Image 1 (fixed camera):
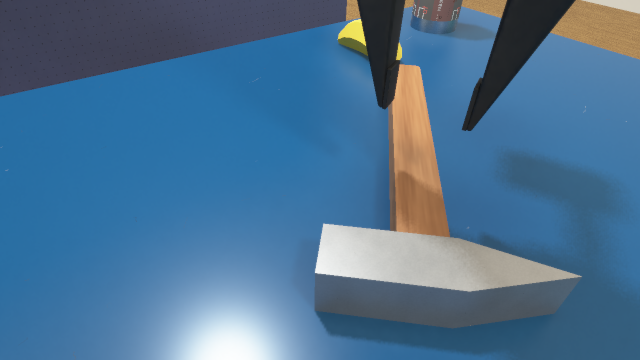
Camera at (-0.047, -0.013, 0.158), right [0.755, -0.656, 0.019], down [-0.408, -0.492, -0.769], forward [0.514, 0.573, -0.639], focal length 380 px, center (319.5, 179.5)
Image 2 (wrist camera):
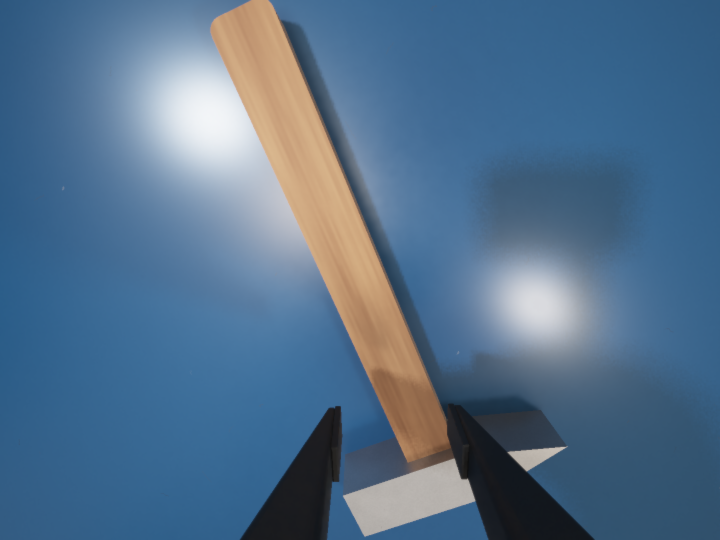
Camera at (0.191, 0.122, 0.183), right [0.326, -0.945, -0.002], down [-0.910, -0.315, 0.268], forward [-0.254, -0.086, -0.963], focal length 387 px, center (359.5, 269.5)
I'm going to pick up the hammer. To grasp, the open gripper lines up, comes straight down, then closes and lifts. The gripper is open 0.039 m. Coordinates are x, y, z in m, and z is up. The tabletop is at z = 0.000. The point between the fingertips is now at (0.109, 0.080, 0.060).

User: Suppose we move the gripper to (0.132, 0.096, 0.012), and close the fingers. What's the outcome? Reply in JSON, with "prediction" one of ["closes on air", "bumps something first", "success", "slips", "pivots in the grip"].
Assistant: {"prediction": "pivots in the grip"}
